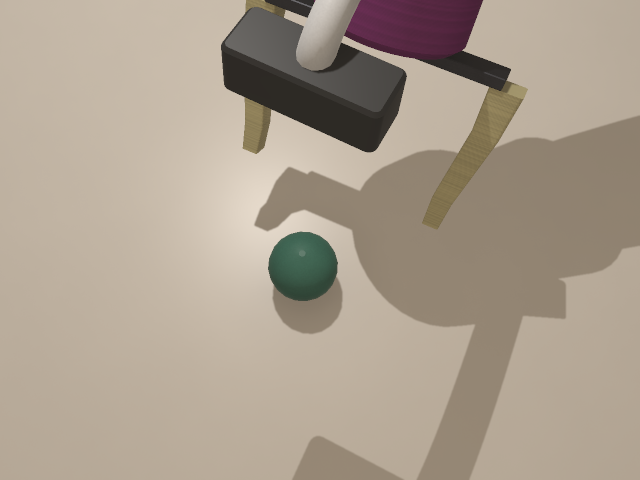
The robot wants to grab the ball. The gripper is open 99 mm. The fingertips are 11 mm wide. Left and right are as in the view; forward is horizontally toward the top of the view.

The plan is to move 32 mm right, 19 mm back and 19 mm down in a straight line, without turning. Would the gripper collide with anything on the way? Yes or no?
No
